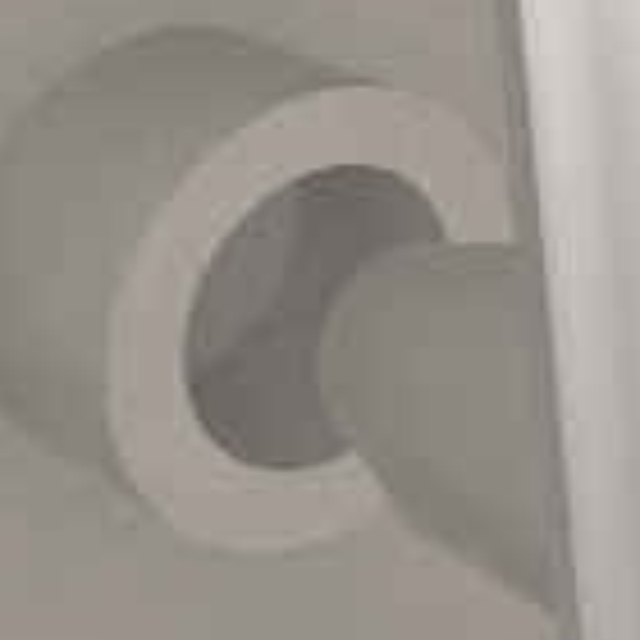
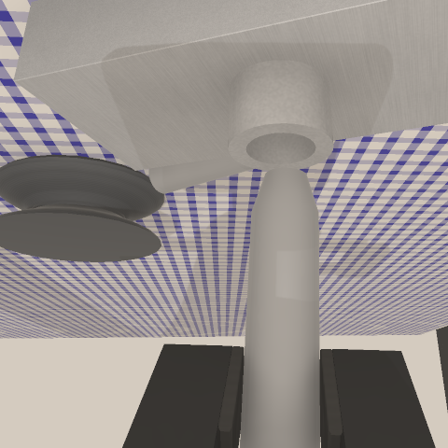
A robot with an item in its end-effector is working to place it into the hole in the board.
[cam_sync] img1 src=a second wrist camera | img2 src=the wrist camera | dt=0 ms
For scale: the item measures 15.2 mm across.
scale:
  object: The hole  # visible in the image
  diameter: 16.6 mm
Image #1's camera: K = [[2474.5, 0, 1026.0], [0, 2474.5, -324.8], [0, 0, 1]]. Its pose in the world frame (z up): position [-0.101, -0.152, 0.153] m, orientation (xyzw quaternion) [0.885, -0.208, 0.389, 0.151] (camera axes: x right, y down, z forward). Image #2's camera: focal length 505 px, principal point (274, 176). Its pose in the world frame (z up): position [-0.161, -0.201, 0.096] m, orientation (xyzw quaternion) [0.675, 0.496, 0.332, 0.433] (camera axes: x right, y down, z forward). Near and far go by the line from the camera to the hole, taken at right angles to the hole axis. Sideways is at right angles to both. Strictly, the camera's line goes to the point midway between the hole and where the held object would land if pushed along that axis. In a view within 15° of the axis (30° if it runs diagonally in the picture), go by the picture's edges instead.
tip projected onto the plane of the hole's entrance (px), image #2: (285, 149)
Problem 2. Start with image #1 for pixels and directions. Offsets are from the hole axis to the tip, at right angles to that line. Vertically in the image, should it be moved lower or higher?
Lower
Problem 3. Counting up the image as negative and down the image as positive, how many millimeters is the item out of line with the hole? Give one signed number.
-0.7 mm
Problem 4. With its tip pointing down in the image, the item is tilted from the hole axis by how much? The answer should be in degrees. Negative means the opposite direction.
-1
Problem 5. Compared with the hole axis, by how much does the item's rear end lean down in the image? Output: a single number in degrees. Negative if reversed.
1
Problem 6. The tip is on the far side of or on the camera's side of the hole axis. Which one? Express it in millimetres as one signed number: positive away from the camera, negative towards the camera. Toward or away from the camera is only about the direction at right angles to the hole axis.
-0.7
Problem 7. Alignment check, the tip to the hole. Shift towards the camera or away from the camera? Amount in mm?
away, 0.7 mm
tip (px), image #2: (285, 176)
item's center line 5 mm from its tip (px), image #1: (457, 367)
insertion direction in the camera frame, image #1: [-0.75, -0.11, 0.65]
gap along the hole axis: 7.0 mm
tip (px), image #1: (397, 336)
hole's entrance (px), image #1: (324, 317)
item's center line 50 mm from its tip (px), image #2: (280, 413)
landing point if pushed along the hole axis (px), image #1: (321, 300)
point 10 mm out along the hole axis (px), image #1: (434, 370)
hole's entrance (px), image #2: (280, 149)
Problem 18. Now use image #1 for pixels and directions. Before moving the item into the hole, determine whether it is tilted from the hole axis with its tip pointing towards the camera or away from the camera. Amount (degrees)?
towards, 2°
